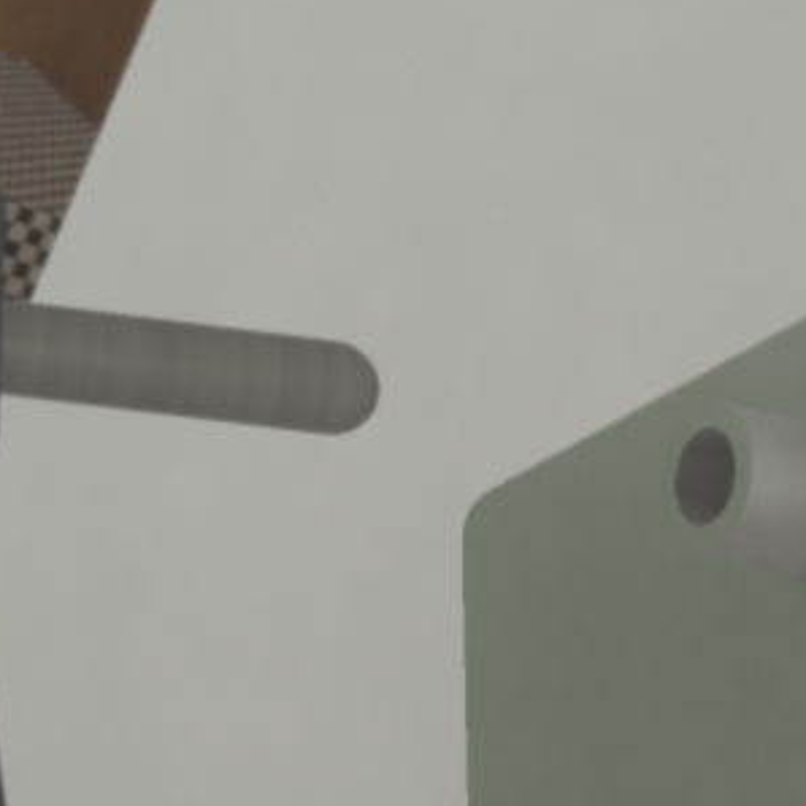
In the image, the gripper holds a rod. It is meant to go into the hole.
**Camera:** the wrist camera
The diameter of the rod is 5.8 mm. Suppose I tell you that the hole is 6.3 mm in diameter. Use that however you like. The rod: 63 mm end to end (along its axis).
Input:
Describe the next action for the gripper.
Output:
Swing the rod's back end 5° up in the image and 9° toward the camera, pivoting on its tip. Shift the rod 1 mm down in the image and 1 mm away from the camera. Then push it straight in.

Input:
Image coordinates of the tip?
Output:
[376, 393]

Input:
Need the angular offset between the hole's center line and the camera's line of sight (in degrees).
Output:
57

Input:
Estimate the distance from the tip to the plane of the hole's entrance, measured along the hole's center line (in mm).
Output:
24

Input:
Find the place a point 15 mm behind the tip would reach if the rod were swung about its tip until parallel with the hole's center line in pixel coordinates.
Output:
[148, 342]

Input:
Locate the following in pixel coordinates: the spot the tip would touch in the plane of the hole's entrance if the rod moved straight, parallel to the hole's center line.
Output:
[717, 469]

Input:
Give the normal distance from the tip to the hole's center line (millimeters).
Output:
1
